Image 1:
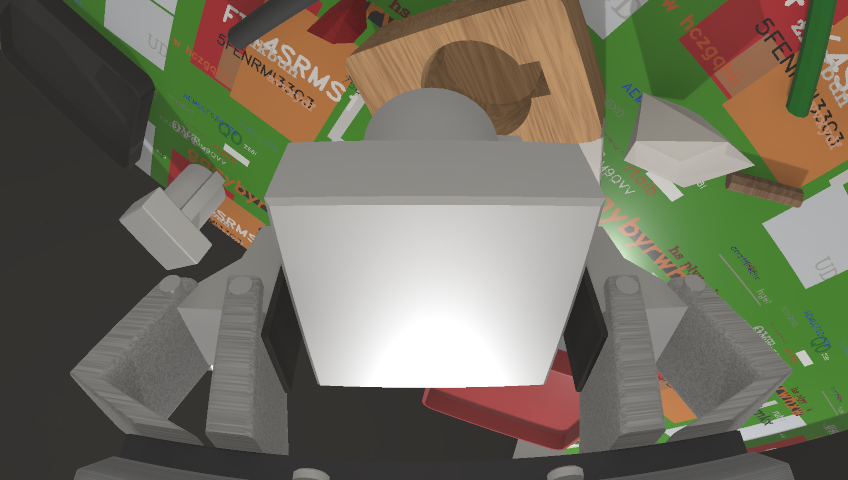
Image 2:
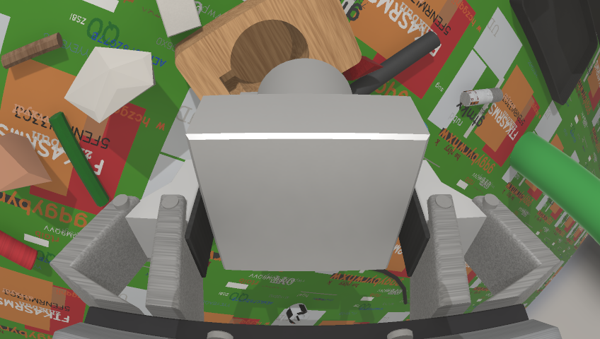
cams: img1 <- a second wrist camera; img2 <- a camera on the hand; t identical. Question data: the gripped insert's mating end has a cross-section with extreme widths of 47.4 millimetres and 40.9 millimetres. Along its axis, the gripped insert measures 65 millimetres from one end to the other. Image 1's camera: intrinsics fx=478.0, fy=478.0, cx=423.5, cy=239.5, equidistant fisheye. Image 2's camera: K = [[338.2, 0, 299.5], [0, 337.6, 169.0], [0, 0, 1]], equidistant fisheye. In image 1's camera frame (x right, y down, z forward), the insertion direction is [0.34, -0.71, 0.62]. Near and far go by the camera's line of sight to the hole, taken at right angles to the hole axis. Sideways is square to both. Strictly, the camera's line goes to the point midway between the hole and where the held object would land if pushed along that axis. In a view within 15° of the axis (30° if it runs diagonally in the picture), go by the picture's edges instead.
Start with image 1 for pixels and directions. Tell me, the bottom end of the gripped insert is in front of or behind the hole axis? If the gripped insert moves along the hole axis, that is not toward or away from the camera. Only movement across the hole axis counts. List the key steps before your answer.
Image 1: leading end at [430, 148], hole at [474, 92]
Image 2: leading end at [304, 101], hole at [270, 59]
Let g be the gap along the axis, d the offset away from image 1's camera, and s the offset to the right in image 1
s ≈ -3.7 mm
In image 1 it looks 21.3 mm out along the axis: 0.55 g + 0.84 d + 0.02 s = 21.3
In image 2 it looks 22.6 mm out along the axis: 0.36 g - 0.38 d - 0.85 s = 22.6
Solving: g = 47.8 mm, d = -5.9 mm
Answer: In front
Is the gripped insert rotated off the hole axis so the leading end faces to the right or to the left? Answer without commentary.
Left
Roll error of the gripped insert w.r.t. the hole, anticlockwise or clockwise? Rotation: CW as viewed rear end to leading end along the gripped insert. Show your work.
Across its leading end, its midline runs from [356, 148] to [504, 148]
Matched to the hole, that would run from [365, 174] to [500, 121]
So it's rolled about 25° clockwise
Answer: Clockwise
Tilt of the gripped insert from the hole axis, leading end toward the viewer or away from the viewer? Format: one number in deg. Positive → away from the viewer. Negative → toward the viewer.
15
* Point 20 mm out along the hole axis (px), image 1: [460, 119]
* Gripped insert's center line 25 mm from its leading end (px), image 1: [431, 196]
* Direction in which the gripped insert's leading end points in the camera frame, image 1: [0.00, -0.66, 0.75]
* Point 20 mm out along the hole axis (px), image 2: [281, 69]
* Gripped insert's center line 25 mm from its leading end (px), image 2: [305, 135]
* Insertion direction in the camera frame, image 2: [-0.34, -0.52, 0.78]
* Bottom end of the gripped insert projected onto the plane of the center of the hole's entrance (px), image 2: [273, 71]
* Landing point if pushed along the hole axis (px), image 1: [472, 76]
